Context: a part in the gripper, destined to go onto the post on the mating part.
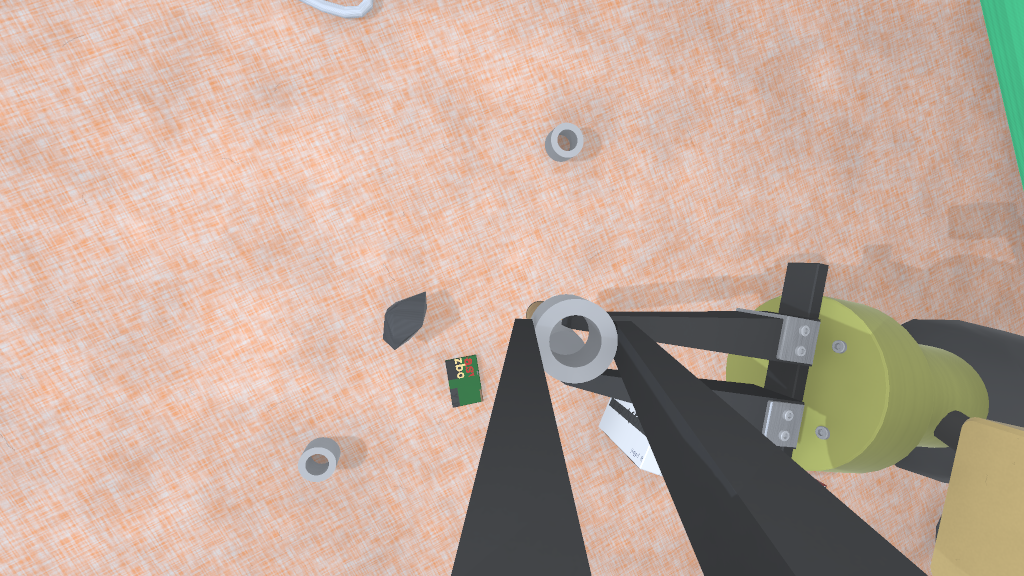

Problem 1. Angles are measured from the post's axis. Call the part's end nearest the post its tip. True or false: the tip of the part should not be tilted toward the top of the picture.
True
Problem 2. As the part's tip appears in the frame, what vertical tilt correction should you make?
Tip tilted down
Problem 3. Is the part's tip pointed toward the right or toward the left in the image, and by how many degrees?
Toward the left, 3°
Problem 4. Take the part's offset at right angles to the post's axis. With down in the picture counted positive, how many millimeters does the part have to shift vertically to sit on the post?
7 mm
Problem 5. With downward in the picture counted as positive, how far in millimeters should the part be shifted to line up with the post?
+7 mm
